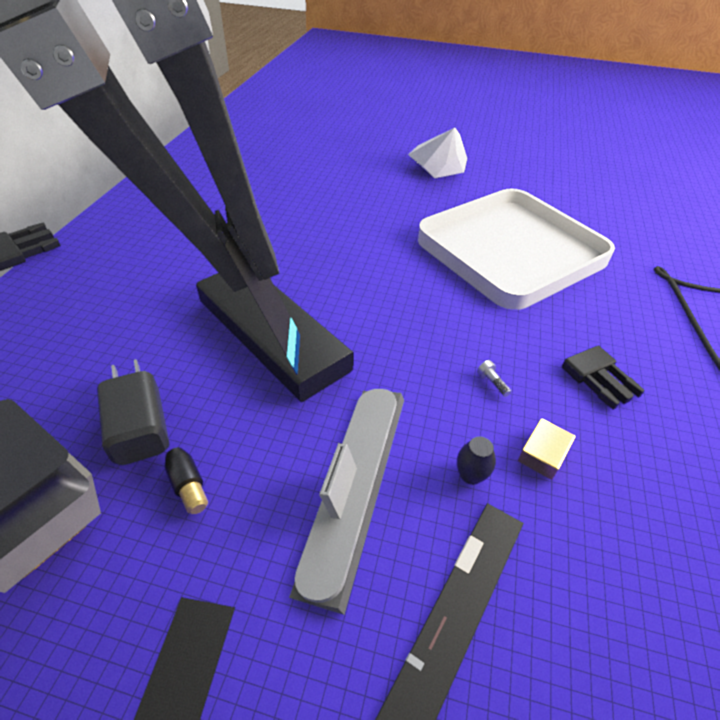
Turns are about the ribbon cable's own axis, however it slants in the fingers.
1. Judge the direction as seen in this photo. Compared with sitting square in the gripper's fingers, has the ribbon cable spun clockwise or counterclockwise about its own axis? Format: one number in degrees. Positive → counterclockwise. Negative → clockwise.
-9
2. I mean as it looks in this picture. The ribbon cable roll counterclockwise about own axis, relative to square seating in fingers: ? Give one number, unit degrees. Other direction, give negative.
-9
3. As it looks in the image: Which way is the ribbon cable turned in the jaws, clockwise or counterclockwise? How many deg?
Clockwise, 9°
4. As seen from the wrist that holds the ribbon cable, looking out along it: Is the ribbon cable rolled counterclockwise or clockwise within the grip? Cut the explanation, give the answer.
Clockwise
